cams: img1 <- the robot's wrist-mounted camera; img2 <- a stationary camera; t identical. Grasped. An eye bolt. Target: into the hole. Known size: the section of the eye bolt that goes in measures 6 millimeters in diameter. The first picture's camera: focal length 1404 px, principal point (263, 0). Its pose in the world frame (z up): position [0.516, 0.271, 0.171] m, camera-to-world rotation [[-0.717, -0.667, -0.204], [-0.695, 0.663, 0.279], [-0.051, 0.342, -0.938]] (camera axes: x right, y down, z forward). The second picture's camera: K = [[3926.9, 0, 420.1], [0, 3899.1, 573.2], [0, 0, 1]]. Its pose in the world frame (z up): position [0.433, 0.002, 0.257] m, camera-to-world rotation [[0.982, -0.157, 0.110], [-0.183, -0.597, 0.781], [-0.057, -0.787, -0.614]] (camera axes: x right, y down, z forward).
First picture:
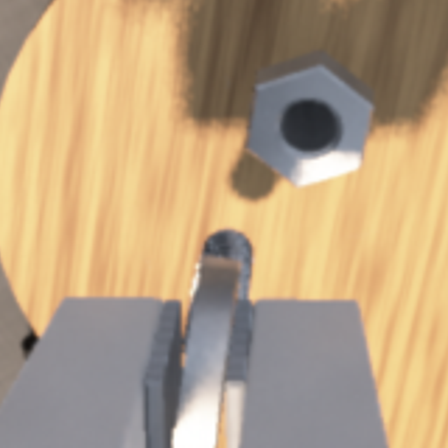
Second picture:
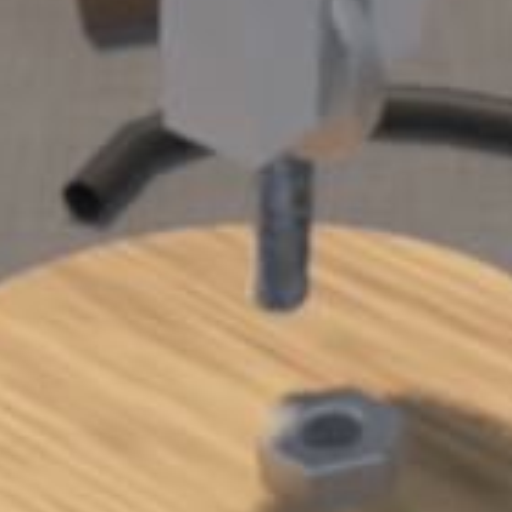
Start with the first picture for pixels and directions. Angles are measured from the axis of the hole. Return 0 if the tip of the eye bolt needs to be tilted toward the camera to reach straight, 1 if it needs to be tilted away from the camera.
0
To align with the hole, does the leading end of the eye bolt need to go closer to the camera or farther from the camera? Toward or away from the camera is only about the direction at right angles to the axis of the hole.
Closer
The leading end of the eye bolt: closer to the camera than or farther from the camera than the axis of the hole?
Farther
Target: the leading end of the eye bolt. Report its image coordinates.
(228, 251)
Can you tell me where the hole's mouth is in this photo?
(308, 129)
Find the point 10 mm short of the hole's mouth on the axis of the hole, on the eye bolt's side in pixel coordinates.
(306, 169)
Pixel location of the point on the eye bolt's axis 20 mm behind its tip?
(215, 328)
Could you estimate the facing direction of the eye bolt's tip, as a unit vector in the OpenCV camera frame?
[0.04, -0.20, 0.98]
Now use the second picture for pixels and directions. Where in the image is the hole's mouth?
(330, 426)
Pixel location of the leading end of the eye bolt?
(279, 297)
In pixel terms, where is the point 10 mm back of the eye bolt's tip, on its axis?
(282, 221)
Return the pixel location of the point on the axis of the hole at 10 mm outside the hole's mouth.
(323, 345)
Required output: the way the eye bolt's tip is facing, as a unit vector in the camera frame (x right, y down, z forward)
[-0.06, 0.73, 0.68]
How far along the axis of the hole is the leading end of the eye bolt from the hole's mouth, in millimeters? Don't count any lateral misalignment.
6 mm
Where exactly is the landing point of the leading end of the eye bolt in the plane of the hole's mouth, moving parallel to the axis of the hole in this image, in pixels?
(284, 347)
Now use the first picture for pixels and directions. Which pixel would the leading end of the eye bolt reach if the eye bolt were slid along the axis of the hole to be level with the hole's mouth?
(232, 224)
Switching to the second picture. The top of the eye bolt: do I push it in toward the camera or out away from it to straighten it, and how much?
Out away from the camera, 6 degrees
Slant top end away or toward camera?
away
